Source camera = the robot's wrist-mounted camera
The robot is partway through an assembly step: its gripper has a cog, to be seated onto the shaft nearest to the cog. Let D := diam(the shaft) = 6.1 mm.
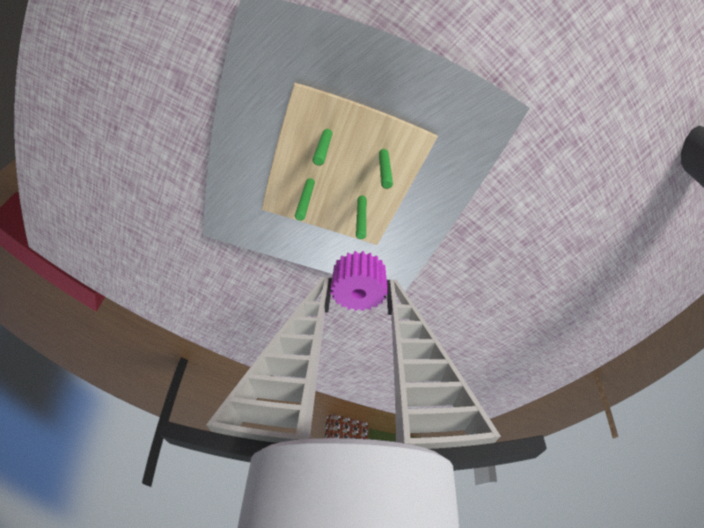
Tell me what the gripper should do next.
It's lined up and straight, so guide it straight on.
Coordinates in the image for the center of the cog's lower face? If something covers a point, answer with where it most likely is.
(359, 270)
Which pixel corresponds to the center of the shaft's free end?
(360, 236)
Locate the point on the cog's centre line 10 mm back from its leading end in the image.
(359, 285)
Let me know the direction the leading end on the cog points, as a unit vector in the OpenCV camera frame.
[0.04, -0.69, 0.72]
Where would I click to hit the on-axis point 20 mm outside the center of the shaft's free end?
(360, 261)
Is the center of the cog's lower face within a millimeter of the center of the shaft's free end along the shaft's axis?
No
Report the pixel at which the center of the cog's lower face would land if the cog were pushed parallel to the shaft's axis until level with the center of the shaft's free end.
(360, 236)
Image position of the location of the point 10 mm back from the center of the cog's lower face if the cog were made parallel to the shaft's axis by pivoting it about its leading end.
(359, 285)
